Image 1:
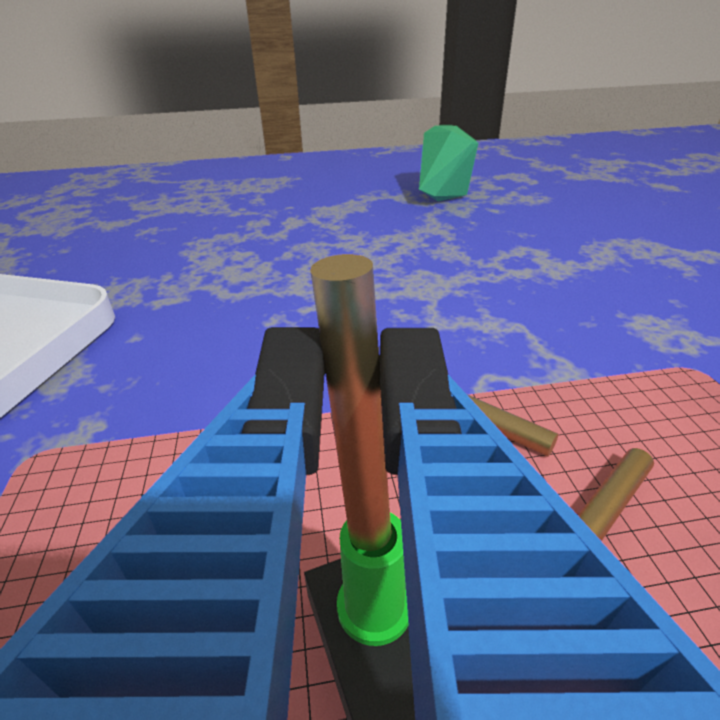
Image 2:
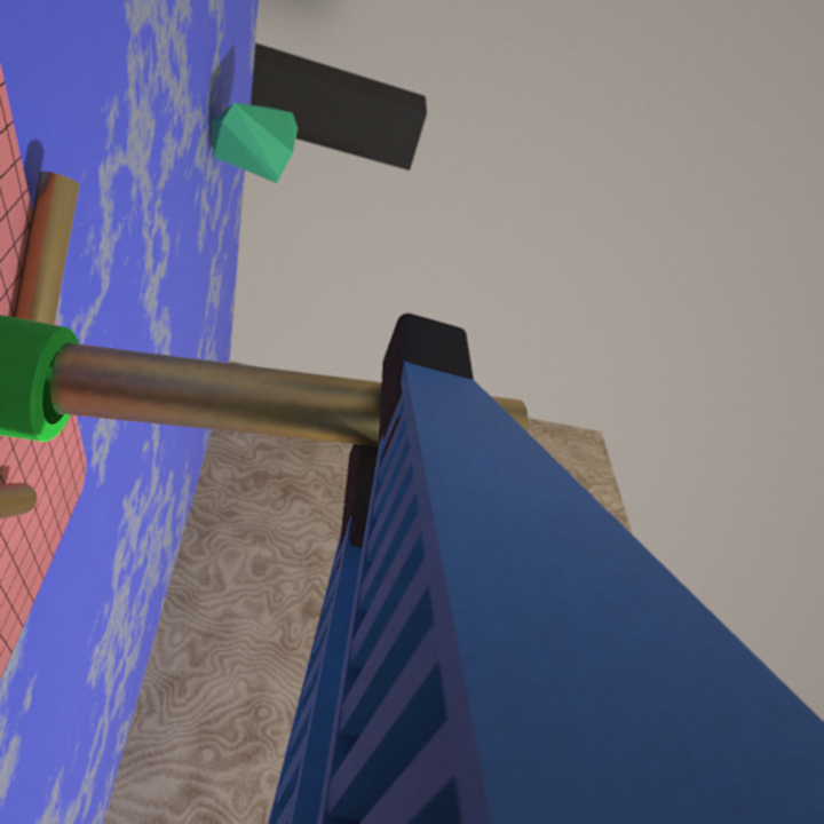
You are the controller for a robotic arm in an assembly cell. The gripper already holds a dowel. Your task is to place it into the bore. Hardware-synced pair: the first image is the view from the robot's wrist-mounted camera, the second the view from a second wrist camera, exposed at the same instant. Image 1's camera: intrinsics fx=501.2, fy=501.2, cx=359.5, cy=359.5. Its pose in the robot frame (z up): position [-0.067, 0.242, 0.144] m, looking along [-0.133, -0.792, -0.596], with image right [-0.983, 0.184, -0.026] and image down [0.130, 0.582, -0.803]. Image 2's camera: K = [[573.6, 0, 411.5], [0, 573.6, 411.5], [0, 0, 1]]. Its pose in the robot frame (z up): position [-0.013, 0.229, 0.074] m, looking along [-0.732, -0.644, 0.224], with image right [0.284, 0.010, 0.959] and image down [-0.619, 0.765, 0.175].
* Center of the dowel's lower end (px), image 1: [369, 532]
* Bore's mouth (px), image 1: [373, 535]
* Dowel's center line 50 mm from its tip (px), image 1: [350, 345]
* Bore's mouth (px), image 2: [60, 385]
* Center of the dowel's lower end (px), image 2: [65, 378]
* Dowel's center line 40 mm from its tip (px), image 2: [362, 412]
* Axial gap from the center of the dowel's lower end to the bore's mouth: 0.5 mm
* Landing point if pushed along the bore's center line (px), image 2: [61, 377]
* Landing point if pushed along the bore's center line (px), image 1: [370, 533]
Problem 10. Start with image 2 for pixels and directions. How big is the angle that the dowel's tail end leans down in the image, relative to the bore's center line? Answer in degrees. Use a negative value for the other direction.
-4
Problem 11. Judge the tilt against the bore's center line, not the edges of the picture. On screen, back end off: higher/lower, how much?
Higher, 4°
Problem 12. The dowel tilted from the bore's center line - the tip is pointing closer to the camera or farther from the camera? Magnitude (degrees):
0°
